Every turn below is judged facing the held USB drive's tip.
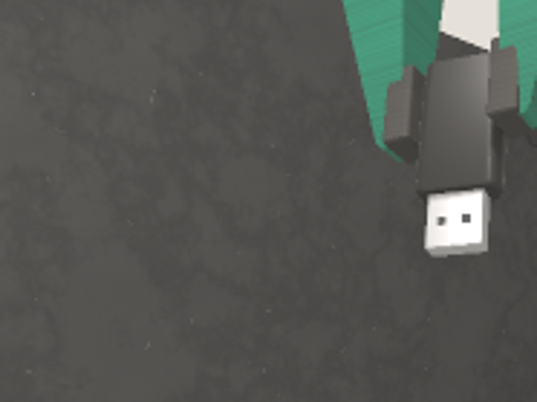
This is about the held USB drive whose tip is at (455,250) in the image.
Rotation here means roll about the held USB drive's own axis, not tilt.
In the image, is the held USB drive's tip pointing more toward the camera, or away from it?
Toward
